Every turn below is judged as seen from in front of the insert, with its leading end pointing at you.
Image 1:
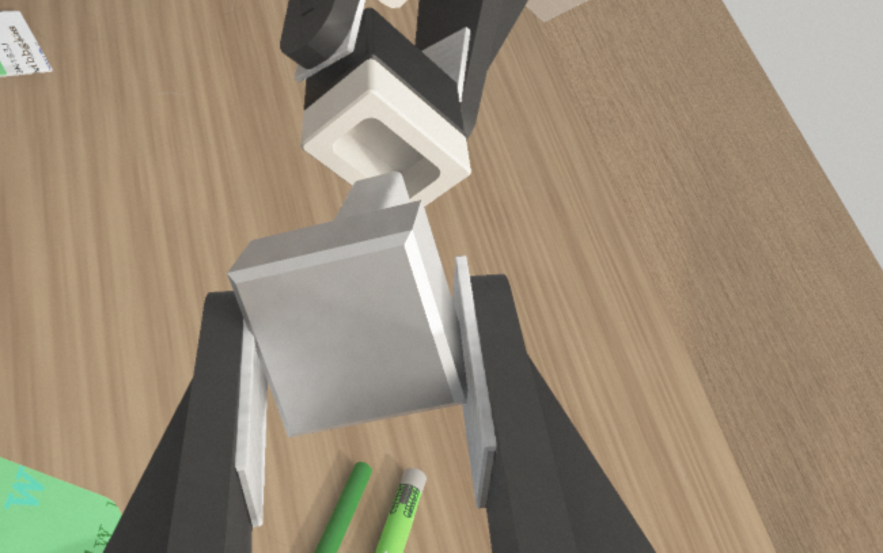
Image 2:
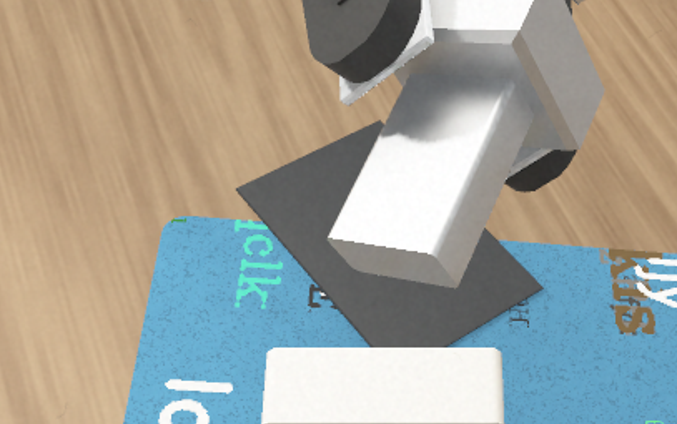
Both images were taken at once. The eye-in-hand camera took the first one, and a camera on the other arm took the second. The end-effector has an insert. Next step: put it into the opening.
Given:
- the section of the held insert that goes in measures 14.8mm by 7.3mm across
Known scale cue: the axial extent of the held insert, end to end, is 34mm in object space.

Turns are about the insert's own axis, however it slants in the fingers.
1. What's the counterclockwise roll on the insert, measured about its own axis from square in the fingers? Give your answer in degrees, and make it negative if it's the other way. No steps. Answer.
-15
